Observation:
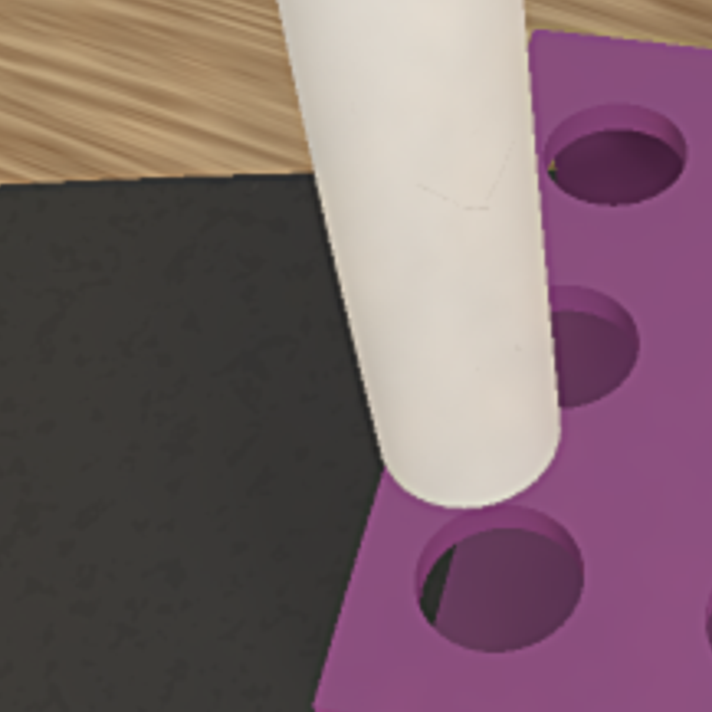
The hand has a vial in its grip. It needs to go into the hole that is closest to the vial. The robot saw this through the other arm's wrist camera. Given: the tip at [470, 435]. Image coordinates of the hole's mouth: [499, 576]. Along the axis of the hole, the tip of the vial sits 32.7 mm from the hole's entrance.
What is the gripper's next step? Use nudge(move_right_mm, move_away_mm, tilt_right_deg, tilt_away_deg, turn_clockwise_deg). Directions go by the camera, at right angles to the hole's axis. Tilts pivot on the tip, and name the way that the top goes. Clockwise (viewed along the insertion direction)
nudge(0.5, 0.1, 0, 0, 0)
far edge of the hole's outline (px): [486, 506]
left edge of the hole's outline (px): [415, 592]
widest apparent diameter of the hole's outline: 171 px
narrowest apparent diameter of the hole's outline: 146 px
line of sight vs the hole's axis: 31.0 deg
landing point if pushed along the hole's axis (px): [495, 578]
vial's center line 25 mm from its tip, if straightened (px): [447, 298]
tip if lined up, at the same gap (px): [474, 434]
